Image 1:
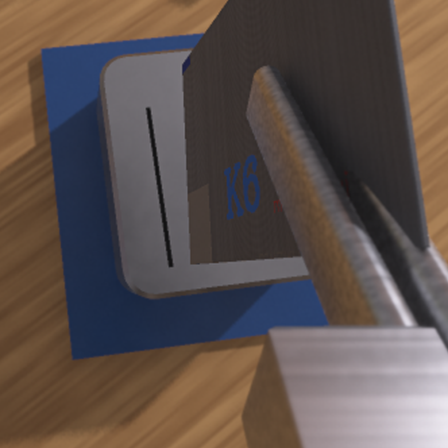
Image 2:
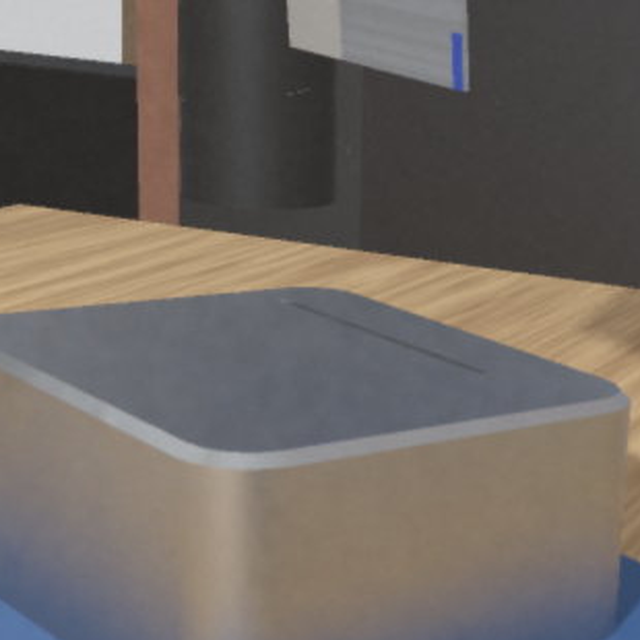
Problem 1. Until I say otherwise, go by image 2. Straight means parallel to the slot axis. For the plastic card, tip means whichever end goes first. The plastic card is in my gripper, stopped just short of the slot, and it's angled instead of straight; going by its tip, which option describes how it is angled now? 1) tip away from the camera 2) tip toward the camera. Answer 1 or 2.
1
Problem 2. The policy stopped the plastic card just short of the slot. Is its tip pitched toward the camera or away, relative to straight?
Its tip is pitched away from the camera.
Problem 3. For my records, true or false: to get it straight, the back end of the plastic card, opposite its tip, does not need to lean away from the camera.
False
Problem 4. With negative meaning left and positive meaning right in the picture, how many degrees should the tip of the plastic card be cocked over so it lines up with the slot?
-4°
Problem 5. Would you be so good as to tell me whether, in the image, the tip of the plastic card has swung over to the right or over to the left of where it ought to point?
It has swung 4° over to the right.
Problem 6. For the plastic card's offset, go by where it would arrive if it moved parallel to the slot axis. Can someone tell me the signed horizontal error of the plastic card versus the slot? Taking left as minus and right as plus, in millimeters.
-1.4 mm
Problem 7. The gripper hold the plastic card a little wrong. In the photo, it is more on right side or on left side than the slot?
Left side
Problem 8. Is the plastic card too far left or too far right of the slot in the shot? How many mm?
Left, 1.4 mm
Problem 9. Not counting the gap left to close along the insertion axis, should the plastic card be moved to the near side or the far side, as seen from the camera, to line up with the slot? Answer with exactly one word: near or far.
far
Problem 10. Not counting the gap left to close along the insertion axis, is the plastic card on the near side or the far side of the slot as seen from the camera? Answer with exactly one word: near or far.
near
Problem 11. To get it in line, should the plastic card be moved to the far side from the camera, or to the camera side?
To the far side from the camera, 1.1 mm.
